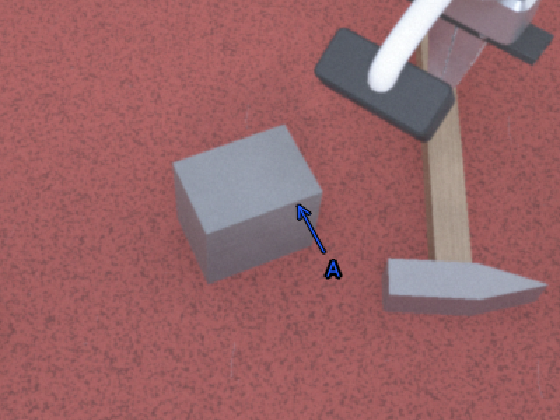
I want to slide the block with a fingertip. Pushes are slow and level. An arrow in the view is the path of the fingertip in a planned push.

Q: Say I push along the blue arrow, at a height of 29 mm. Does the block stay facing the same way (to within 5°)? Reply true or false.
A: false
